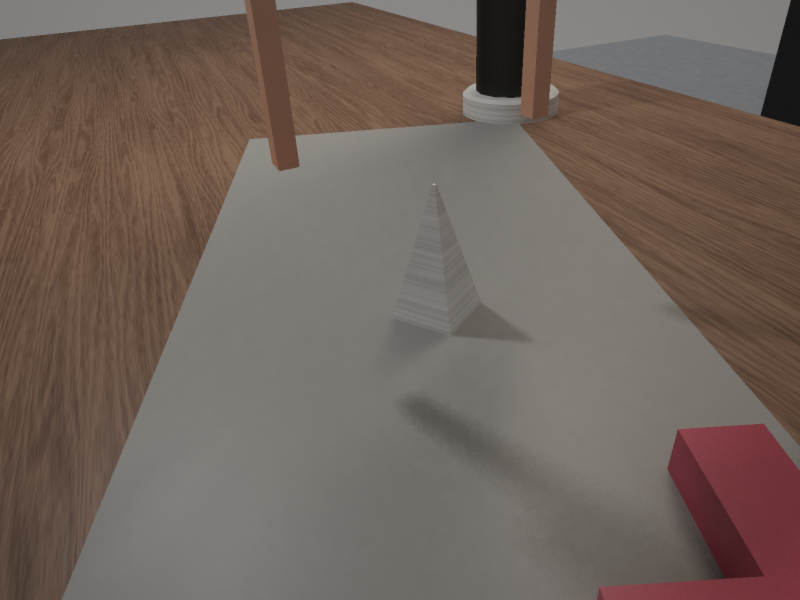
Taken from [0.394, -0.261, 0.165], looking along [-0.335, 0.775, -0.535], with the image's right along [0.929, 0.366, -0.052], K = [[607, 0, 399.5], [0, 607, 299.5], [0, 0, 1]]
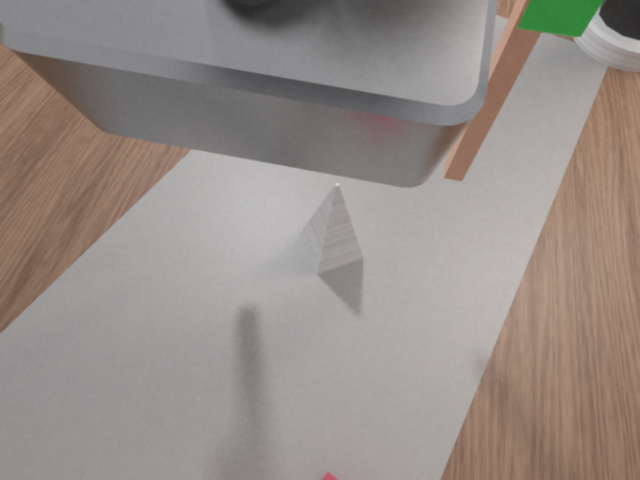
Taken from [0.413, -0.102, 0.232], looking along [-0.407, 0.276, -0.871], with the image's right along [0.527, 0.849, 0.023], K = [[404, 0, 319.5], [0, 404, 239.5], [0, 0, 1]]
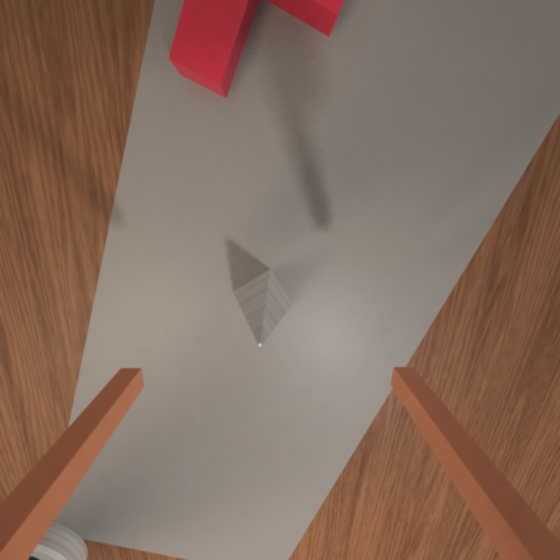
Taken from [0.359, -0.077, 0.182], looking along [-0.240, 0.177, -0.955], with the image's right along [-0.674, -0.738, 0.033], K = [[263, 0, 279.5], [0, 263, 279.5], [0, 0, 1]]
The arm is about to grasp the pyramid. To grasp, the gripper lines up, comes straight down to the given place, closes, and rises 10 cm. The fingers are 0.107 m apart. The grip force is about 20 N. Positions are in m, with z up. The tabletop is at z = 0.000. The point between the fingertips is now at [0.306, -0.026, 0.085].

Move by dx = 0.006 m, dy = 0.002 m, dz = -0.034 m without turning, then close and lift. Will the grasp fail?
No.
